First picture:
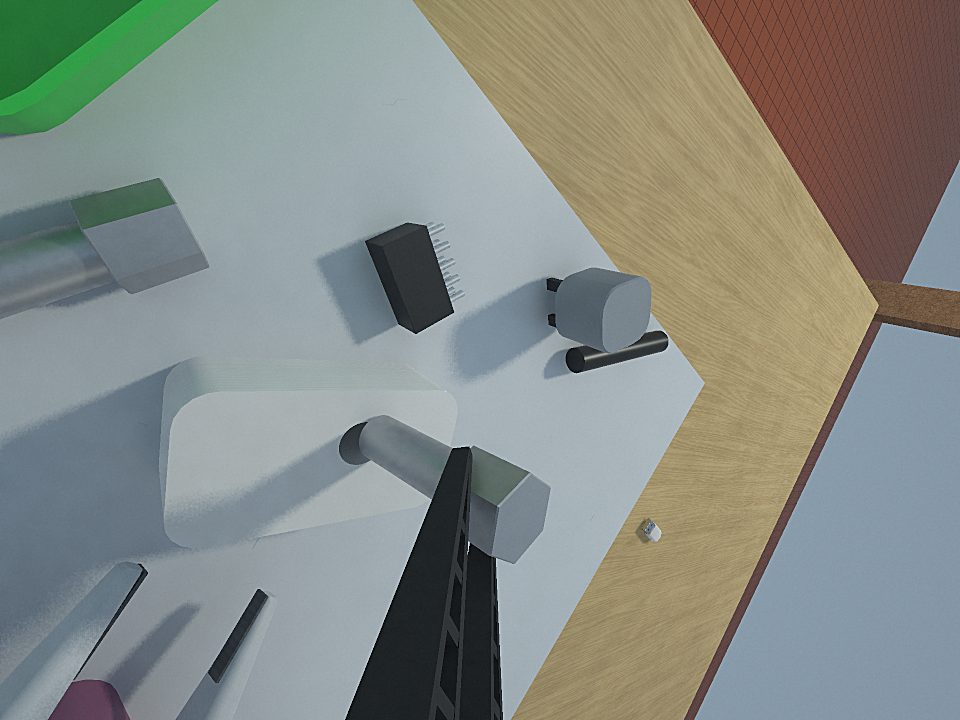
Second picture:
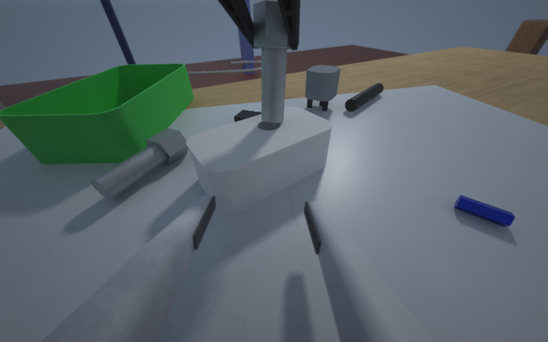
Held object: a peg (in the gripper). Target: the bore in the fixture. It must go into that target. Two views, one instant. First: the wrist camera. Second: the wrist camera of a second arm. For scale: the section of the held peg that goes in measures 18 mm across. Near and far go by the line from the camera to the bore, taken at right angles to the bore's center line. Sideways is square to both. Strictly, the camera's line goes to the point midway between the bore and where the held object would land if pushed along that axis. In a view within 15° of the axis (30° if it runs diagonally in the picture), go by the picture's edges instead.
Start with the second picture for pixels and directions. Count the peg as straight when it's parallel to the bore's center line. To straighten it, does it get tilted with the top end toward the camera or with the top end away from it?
Top toward
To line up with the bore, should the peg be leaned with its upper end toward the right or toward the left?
Its upper end should be leaned toward the left.
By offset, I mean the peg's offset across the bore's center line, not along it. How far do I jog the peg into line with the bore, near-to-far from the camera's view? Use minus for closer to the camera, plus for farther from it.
-5.9 mm
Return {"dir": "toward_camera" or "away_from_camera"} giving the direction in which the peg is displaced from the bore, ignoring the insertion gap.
{"dir": "away_from_camera"}
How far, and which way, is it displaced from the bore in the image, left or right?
3.1 mm right
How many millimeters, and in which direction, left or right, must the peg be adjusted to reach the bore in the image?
3.1 mm, left
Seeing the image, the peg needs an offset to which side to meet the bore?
The left
